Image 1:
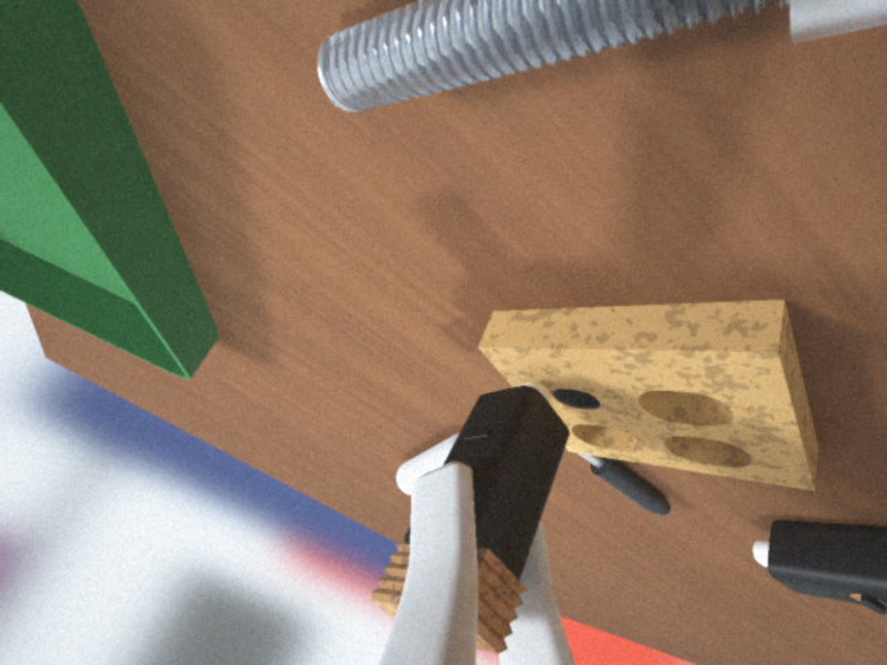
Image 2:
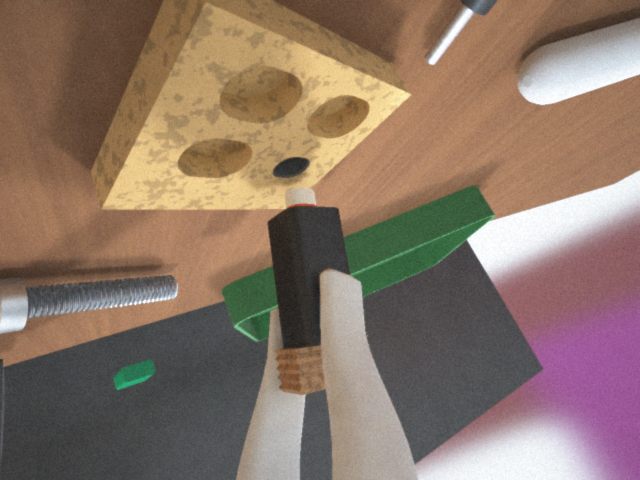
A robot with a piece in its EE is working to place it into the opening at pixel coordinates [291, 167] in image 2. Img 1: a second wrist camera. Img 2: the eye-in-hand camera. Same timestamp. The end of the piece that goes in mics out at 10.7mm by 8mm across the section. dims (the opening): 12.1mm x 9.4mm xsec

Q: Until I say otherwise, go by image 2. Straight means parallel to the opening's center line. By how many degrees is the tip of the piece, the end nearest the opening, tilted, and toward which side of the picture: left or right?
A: 15° to the right

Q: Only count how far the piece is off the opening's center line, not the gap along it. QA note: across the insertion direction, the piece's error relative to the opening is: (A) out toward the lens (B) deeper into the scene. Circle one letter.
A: B

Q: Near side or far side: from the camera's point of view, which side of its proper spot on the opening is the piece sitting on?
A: Far side

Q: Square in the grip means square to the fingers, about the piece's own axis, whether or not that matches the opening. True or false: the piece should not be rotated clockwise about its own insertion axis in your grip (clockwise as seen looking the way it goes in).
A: False

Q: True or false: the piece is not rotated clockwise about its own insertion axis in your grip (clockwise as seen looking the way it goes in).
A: True

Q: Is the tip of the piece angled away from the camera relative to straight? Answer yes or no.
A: no

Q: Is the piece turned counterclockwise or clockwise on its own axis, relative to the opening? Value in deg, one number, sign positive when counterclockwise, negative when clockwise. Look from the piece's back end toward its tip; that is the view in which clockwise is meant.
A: 12

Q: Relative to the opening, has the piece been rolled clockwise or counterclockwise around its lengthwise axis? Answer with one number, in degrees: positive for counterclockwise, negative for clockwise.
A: 12

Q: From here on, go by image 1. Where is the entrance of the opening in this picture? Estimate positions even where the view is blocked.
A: (575, 399)

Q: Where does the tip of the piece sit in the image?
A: (532, 393)

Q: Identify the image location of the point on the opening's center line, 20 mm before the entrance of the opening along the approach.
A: (554, 467)

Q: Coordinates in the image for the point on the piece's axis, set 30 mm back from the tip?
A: (492, 484)

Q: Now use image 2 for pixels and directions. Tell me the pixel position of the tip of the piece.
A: (299, 192)

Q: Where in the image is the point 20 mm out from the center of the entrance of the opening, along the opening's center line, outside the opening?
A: (316, 221)

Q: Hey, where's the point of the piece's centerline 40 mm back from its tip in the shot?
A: (316, 309)

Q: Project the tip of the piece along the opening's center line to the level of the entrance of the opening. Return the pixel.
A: (295, 183)

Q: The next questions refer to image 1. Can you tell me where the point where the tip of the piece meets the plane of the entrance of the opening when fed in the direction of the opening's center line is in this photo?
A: (536, 381)
